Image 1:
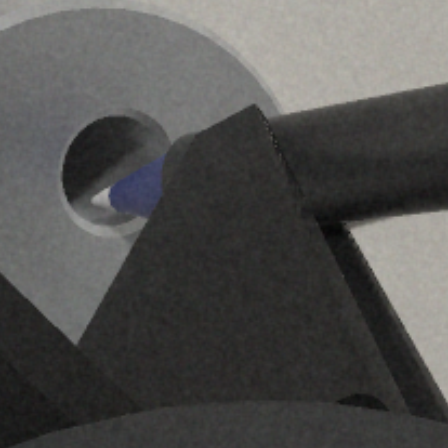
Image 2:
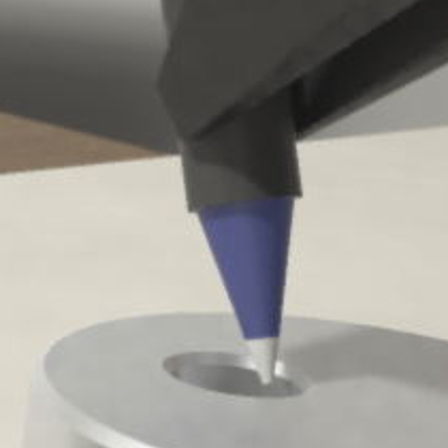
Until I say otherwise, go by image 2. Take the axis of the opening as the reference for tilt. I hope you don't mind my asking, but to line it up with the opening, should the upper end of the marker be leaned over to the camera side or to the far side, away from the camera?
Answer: Camera side
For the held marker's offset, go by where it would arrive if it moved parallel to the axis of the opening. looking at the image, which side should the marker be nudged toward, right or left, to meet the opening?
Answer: left
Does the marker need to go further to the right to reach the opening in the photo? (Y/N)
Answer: N
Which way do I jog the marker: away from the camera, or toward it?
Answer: away
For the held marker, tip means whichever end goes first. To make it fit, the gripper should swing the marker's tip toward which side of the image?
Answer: Left
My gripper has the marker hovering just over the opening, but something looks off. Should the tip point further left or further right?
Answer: Further left.
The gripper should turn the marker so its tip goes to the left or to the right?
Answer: So the tip goes to the left.
